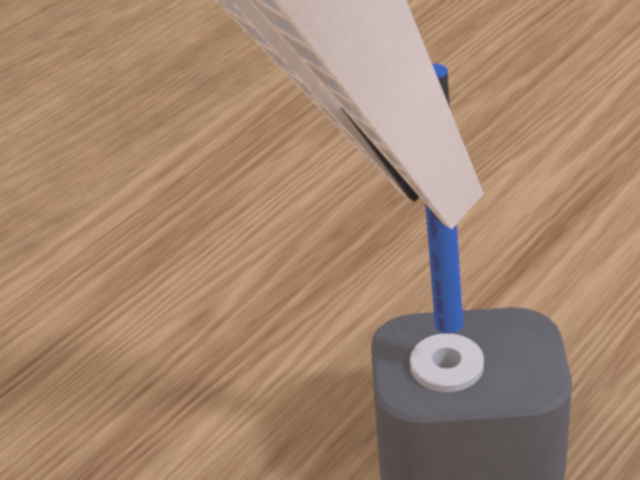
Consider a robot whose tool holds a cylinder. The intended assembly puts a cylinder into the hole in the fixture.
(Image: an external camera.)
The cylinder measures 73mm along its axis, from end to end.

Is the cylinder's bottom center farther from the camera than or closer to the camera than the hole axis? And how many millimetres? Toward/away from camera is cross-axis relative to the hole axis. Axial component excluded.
0.2 mm farther
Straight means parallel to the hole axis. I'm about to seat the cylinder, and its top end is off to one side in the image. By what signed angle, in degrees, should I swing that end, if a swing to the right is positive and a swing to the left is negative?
2°
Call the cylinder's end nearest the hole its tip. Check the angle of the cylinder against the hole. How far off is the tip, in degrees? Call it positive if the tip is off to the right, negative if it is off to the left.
+2°
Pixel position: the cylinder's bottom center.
[448, 324]
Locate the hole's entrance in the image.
[446, 358]
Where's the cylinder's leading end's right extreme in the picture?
[463, 323]
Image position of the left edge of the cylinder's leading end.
[434, 324]
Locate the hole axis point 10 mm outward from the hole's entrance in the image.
[446, 330]
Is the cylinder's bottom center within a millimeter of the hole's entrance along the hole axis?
No
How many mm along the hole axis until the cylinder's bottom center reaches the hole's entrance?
11.9 mm
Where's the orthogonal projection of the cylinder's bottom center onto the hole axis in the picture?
[446, 324]
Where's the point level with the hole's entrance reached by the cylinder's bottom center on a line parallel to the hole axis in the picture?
[449, 357]
